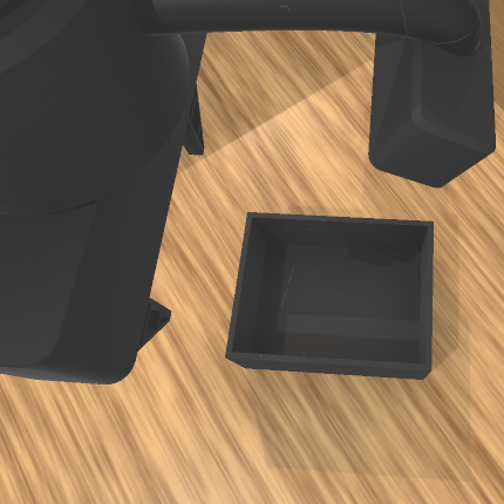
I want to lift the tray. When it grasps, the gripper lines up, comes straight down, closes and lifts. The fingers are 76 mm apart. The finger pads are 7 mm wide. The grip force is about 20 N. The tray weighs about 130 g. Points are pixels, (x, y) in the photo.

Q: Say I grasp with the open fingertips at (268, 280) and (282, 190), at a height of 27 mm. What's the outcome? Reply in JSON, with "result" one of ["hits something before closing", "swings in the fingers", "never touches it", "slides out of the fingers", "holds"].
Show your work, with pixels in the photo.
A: Way in: clear.
The fingers overlap it by 32 mm from their tips.
Width at the pads: 3 mm
Once gripped, the pads press on it head-on.
Weight: about 130 g
Center of mass: (337, 299), 73 mm horizontally from the middle of where it's gripped
The pads can hold that.
Answer: {"result": "holds"}
